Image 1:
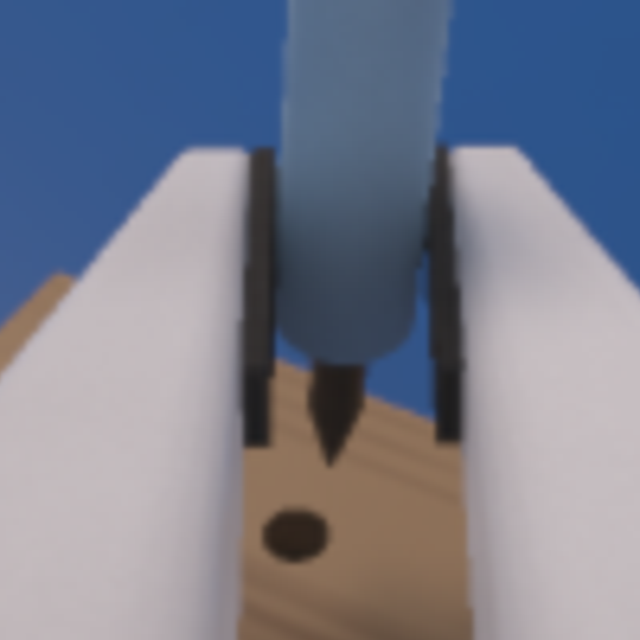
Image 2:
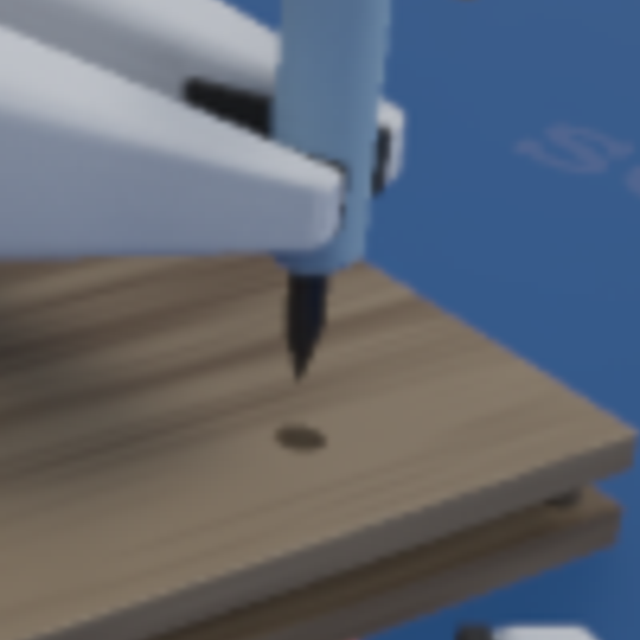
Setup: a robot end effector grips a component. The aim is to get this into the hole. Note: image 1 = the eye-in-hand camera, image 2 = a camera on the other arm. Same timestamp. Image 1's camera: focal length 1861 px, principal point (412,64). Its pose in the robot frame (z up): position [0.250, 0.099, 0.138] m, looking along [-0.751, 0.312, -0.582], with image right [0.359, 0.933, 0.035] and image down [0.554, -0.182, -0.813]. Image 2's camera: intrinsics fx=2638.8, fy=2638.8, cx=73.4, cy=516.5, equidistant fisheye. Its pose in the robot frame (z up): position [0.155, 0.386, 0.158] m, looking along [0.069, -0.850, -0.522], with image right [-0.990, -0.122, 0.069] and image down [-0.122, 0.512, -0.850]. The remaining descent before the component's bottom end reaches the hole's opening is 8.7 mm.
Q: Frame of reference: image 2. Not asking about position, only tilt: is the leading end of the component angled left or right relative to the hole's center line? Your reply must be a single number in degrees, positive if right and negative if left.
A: 1
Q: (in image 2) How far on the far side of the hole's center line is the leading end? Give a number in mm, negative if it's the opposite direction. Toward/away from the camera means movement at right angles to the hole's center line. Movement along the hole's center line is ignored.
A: -2.6
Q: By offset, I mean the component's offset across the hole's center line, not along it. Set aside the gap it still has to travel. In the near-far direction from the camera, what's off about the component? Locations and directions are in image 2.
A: It's too near the camera.
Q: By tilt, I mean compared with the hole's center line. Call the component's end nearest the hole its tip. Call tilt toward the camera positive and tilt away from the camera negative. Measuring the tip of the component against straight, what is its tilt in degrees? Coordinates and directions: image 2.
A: -3°
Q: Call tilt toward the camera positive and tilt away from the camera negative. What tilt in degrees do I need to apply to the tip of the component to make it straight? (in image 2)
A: +3°
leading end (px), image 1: (330,463)
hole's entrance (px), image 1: (296,535)
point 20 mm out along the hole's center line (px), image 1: (295,362)
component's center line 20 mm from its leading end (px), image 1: (346,280)
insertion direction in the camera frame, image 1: [-0.04, 0.81, 0.58]
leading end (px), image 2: (298,379)
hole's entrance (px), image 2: (299,438)
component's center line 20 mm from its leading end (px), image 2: (315,215)
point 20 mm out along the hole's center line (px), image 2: (319,276)
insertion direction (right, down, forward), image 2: [-0.07, 0.85, 0.52]
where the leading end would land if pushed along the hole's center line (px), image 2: (289,449)
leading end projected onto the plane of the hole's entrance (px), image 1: (329,535)
